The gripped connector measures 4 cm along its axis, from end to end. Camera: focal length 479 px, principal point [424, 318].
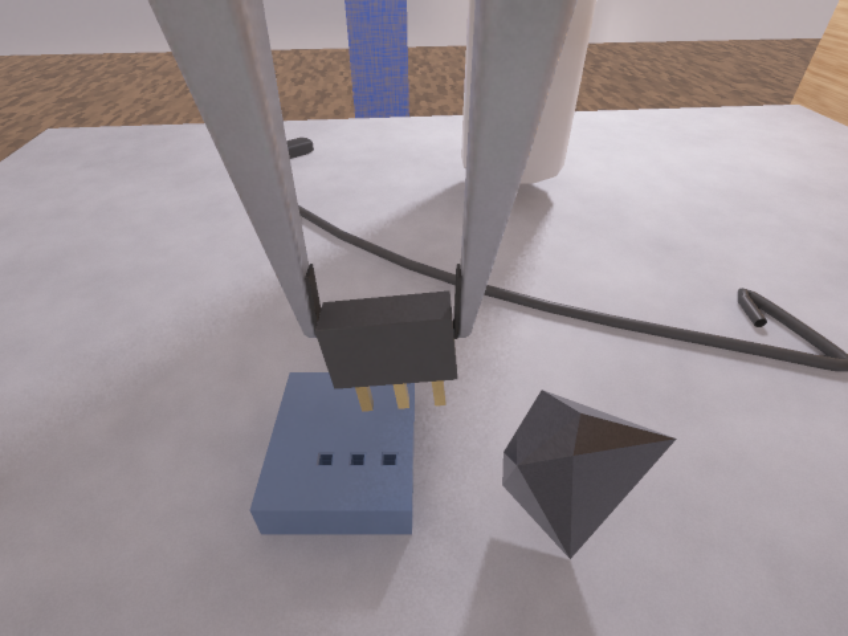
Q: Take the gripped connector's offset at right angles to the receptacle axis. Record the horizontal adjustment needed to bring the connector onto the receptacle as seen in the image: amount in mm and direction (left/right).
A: 18 mm left
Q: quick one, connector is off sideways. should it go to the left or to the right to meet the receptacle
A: to the left
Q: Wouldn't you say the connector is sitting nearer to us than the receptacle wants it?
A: Yes
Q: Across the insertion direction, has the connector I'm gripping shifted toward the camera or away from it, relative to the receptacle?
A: It has shifted toward the camera.
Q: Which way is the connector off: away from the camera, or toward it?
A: toward
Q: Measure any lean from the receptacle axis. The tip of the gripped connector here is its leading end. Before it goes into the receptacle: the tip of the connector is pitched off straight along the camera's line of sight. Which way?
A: Toward the lens
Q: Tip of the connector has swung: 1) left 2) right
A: 2
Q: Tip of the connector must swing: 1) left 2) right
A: 1
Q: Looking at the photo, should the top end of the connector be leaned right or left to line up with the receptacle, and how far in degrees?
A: Right, 6°
